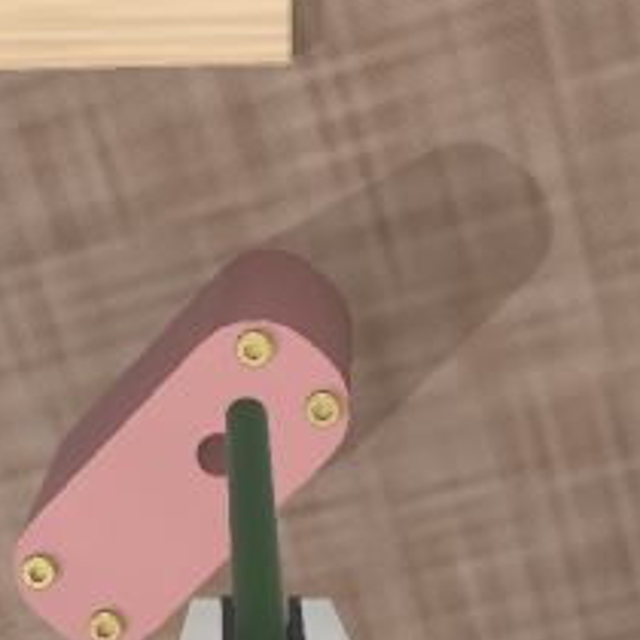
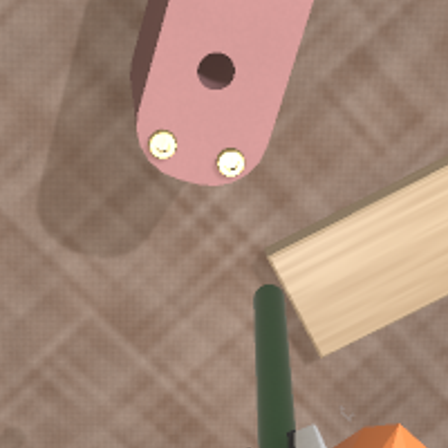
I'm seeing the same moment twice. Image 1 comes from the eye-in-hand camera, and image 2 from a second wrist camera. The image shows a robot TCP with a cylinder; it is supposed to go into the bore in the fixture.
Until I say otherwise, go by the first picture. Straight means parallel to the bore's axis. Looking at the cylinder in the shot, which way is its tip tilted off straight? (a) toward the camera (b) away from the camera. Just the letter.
a

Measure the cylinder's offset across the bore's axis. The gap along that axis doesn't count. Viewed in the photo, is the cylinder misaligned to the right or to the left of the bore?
Right

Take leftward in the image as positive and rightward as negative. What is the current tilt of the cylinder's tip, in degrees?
5°

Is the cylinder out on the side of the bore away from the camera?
No

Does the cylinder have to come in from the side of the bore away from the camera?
No
